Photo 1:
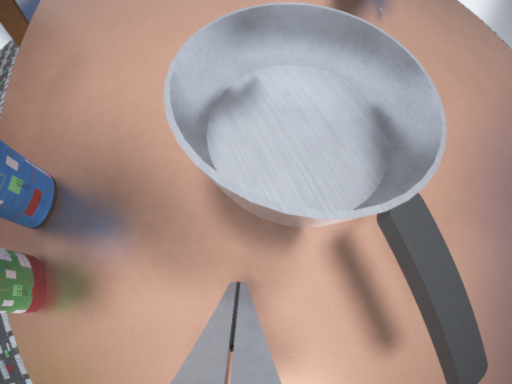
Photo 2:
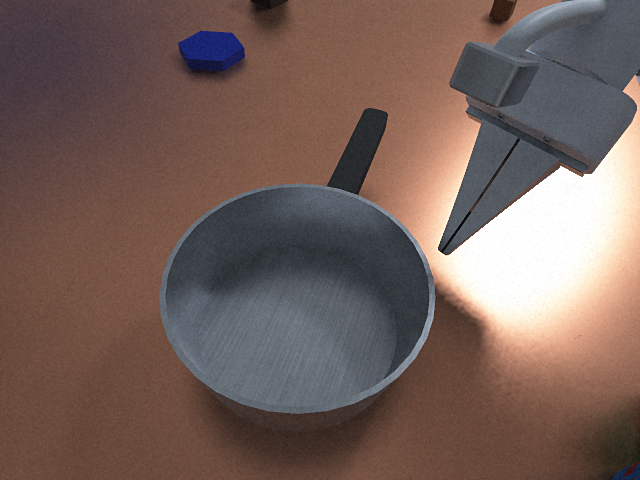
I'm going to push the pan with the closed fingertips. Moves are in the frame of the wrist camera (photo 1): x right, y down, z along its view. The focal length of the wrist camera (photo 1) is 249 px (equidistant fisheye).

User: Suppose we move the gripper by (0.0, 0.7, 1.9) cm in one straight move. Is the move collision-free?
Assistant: Yes

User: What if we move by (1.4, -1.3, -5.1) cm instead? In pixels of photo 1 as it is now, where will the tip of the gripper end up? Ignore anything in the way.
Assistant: (275, 306)

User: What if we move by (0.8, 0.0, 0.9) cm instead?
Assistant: (255, 279)
